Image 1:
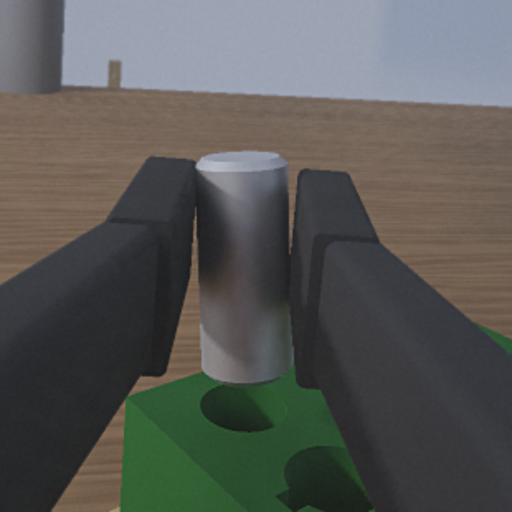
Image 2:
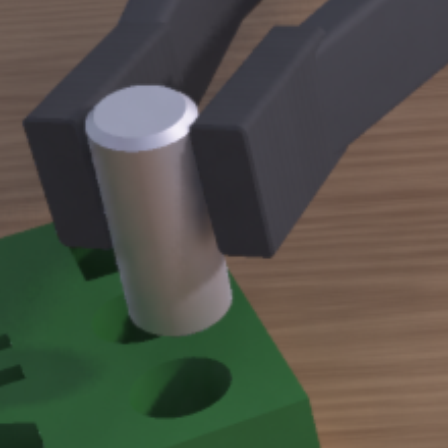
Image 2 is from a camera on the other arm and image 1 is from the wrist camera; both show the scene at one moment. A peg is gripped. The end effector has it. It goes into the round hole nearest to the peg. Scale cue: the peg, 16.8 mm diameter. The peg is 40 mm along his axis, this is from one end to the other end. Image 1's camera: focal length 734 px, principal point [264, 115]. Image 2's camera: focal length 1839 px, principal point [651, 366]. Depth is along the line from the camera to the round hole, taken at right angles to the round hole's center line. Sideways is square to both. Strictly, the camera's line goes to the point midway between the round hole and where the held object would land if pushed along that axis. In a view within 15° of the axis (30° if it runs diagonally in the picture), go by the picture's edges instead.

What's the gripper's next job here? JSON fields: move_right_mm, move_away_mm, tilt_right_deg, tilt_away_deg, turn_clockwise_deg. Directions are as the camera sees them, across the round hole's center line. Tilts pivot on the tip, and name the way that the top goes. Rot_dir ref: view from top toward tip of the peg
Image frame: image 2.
{"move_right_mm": -3.6, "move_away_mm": -5.7, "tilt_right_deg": -3, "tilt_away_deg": 8, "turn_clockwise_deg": 0}
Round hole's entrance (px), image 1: [243, 406]
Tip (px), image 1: [247, 370]
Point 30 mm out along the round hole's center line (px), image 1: [256, 260]
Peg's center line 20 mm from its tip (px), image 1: [244, 264]
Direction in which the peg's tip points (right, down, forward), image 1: [0.03, 1.00, 0.08]
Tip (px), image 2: [181, 309]
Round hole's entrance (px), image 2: [180, 387]
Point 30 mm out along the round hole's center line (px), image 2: [137, 235]
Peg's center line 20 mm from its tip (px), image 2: [161, 214]
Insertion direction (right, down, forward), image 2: [0.08, 0.80, 0.59]
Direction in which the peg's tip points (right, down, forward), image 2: [-0.01, 0.74, 0.68]
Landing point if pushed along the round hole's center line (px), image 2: [196, 363]
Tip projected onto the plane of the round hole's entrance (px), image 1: [242, 426]
